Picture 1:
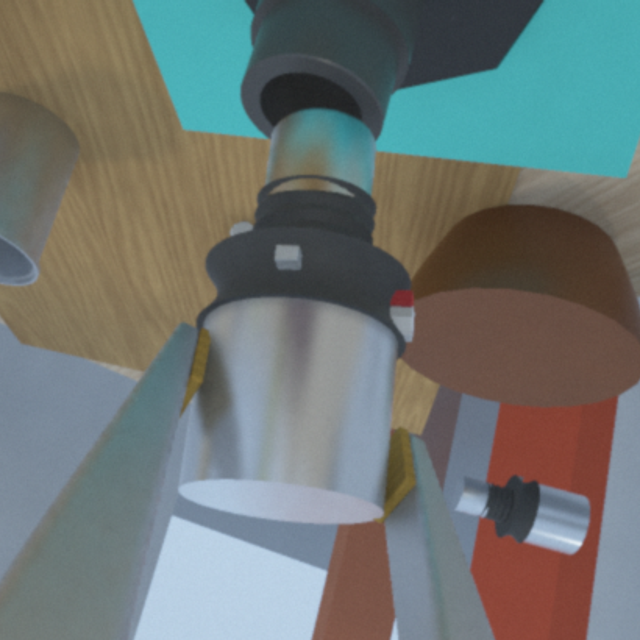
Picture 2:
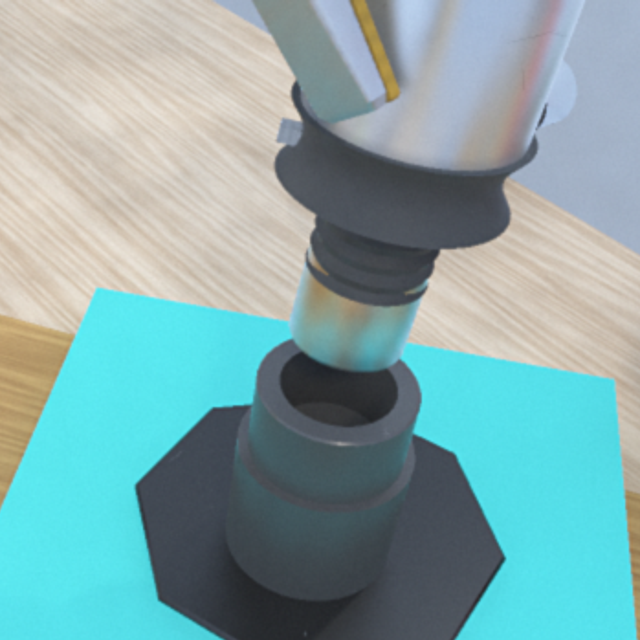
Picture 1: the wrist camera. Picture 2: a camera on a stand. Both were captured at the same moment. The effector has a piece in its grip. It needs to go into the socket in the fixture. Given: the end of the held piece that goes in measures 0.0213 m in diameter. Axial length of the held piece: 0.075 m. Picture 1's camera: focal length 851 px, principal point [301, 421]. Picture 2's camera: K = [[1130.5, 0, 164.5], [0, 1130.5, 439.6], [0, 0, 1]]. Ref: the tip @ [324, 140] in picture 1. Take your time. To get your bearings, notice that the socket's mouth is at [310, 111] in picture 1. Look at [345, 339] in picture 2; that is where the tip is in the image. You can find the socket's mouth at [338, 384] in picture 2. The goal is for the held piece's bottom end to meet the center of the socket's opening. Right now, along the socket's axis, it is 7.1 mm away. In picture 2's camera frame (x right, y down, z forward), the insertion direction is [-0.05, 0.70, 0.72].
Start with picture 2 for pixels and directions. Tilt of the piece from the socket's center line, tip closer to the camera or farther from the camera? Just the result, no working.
Closer
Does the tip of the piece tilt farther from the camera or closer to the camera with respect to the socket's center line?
Closer
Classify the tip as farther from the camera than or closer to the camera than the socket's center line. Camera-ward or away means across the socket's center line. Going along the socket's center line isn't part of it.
Farther
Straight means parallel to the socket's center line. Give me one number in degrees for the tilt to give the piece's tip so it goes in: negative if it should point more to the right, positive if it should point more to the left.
-4.4°
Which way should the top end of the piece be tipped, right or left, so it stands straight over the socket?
It should be tipped left.
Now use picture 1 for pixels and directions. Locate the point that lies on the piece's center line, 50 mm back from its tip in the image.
[296, 372]
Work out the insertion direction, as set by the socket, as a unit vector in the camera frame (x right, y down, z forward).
[0.24, -0.91, 0.33]
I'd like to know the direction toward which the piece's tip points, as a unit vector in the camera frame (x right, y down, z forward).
[0.11, -0.96, 0.28]
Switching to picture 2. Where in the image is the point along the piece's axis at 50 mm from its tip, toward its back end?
[426, 74]
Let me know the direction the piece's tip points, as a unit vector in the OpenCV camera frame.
[-0.15, 0.76, 0.63]
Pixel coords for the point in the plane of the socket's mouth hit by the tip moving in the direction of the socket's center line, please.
[338, 368]
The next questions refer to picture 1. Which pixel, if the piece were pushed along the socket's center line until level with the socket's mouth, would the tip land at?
[332, 112]
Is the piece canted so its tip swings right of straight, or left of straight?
Left
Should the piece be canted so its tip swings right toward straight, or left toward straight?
Right
